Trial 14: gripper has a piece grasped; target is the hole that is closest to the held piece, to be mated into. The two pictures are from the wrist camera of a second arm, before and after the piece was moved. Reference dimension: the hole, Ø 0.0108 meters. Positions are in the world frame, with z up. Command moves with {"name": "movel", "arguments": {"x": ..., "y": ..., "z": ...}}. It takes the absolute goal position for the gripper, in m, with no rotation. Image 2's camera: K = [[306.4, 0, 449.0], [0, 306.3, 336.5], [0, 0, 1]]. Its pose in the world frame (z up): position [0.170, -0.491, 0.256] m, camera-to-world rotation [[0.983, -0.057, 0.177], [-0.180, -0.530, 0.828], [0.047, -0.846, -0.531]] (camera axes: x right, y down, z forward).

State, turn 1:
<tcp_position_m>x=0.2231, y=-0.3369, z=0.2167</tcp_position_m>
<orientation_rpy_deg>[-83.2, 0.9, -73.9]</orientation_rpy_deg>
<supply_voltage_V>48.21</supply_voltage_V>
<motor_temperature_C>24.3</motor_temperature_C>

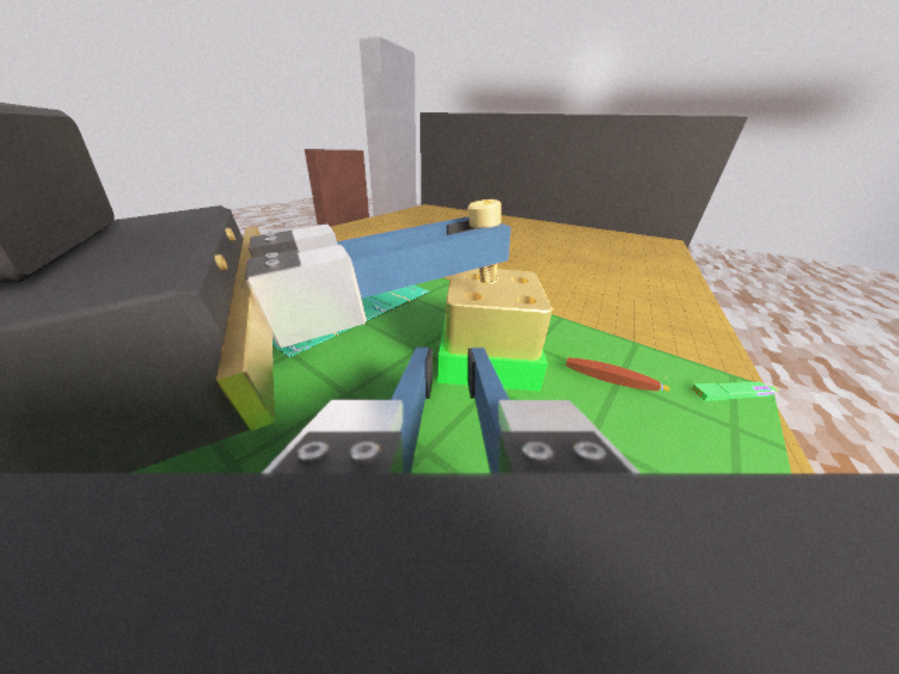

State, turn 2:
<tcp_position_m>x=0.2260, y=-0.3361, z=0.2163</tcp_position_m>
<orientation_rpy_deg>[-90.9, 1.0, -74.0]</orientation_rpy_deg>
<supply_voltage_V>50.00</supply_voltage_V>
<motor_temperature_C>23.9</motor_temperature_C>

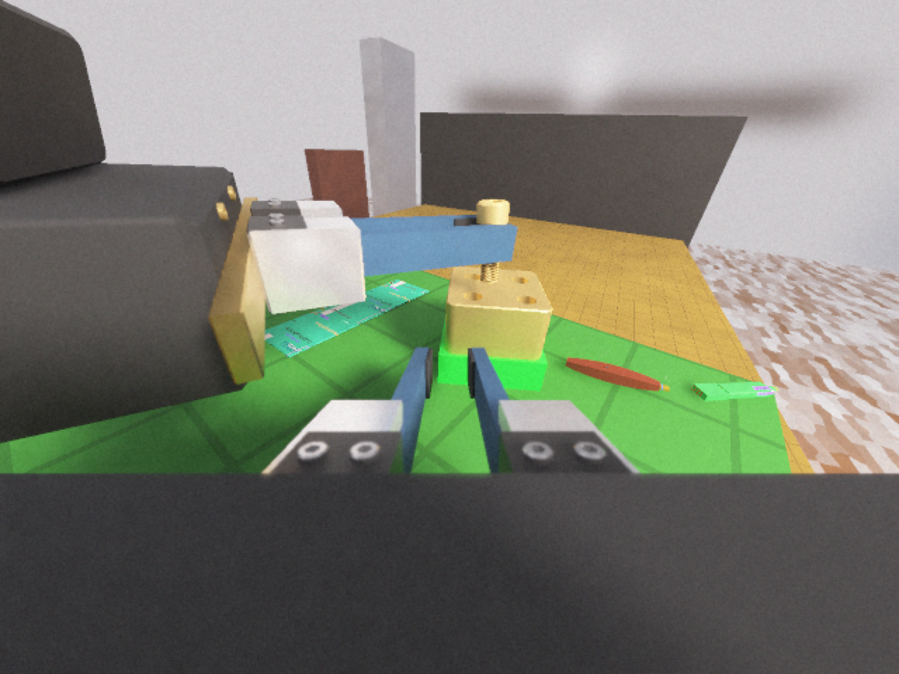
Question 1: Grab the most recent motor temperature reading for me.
23.9 C
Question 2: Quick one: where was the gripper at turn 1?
x=0.2231, y=-0.3369, z=0.2167
